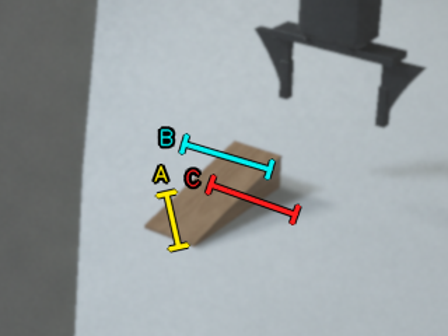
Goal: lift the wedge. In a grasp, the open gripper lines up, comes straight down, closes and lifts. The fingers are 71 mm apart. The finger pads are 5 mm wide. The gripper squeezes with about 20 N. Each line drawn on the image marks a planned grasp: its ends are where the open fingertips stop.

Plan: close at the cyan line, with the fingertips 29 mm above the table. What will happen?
The fingers miss it, and close on air.
